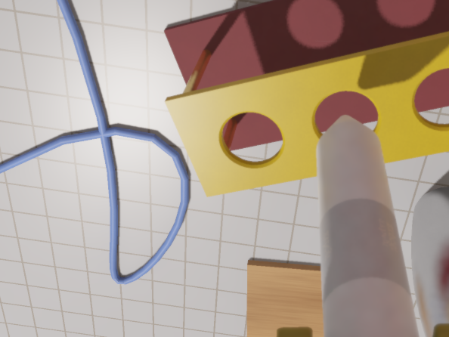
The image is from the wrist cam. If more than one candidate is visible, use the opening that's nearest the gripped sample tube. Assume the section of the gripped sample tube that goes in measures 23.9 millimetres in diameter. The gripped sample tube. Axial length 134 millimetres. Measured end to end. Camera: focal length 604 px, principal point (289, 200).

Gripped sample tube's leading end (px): (345, 121)
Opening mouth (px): (346, 121)
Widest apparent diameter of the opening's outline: 64 px
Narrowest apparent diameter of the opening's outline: 56 px
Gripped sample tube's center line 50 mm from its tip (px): (354, 197)
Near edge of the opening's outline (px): (346, 92)
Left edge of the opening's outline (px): (314, 121)
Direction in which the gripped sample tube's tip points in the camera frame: [0.01, -0.61, 0.79]
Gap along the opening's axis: 15.9 mm
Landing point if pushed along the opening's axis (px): (345, 102)
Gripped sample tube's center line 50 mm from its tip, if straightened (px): (344, 196)
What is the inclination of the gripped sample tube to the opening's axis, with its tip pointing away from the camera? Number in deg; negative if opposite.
-0.7
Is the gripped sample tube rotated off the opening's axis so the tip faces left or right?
Left
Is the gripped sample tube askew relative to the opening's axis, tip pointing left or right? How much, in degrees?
Left, 3.6°
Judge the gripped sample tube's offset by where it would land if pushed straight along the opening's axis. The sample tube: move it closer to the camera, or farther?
Farther
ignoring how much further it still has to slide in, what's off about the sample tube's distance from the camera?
it's too close
